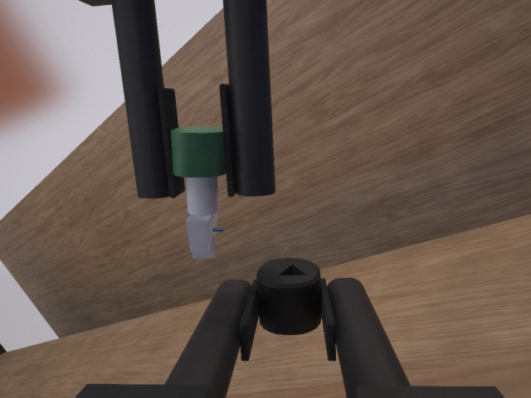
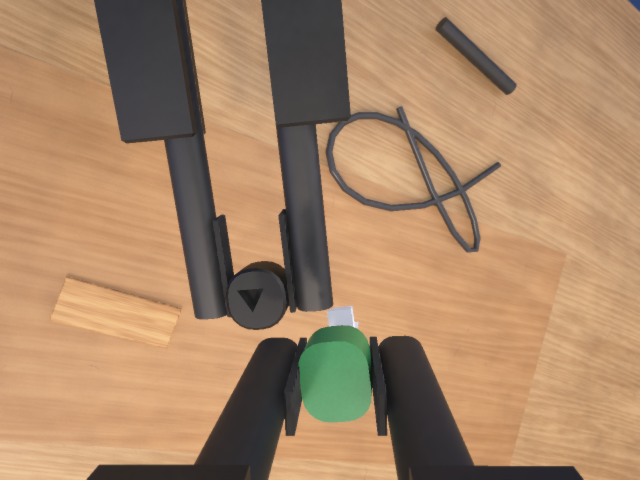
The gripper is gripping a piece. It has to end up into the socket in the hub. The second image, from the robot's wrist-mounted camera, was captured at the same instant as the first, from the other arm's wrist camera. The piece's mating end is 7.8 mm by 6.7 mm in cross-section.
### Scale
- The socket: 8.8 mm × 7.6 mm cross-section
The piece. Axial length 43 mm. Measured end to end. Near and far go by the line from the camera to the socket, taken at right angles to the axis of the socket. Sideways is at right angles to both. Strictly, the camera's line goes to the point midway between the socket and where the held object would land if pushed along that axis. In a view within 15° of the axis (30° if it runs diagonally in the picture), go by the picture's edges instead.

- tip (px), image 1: (204, 255)
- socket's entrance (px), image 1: (292, 271)
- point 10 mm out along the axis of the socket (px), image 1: (291, 240)
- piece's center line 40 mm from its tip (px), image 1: (200, 138)
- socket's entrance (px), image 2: (251, 297)
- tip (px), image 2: (347, 329)
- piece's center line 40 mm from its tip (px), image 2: (335, 377)
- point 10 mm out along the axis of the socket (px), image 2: (244, 304)
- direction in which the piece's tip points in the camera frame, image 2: [0.13, -0.11, 0.99]
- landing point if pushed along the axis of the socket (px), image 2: (347, 328)
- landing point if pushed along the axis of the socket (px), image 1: (204, 256)
